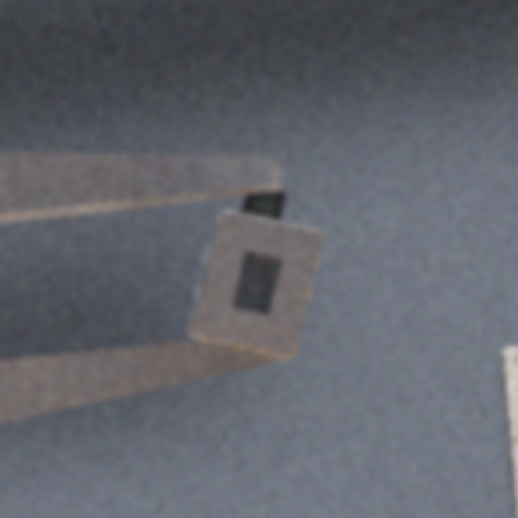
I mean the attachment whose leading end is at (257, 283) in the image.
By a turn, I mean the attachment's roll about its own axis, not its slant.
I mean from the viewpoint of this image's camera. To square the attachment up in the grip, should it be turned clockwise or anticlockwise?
Anticlockwise
